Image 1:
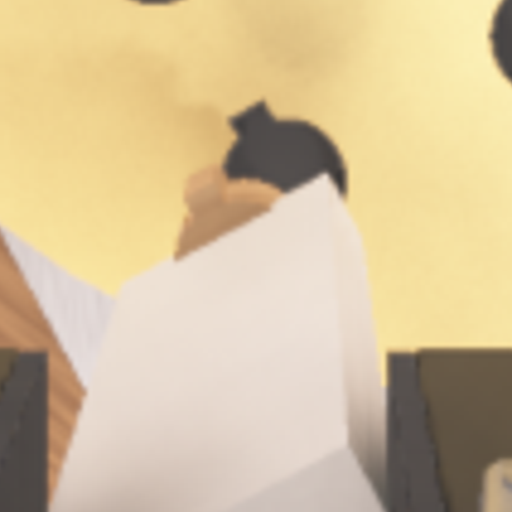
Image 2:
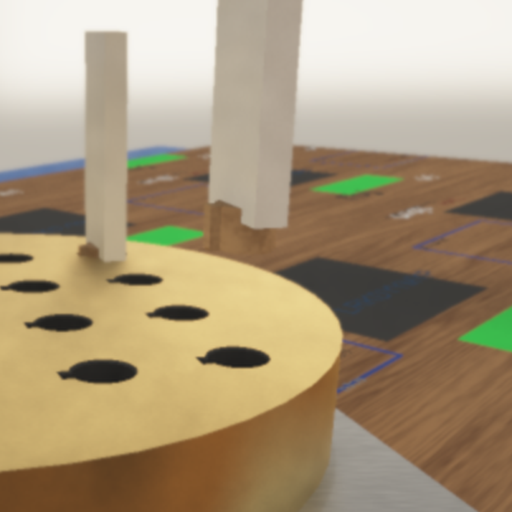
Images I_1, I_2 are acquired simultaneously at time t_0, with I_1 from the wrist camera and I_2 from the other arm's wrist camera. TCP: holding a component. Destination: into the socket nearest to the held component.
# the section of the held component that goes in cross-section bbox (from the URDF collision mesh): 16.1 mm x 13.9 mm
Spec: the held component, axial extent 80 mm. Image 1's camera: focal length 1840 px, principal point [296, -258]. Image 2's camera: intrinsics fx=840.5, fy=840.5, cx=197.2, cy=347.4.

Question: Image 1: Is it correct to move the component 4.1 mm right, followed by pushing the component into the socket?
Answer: Yes. It's already straight, so go ahead.
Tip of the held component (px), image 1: [243, 243]
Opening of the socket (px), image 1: [284, 181]
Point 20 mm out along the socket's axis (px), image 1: [282, 224]
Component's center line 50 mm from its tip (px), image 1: [226, 414]
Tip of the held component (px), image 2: [243, 248]
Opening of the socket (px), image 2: [237, 356]
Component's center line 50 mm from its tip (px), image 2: [257, 4]
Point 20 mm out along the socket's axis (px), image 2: [242, 274]
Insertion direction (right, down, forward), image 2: [-0.04, 0.94, 0.33]
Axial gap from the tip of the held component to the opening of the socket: 27.2 mm
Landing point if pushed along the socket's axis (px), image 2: [237, 362]
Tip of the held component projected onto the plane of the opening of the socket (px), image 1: [250, 182]
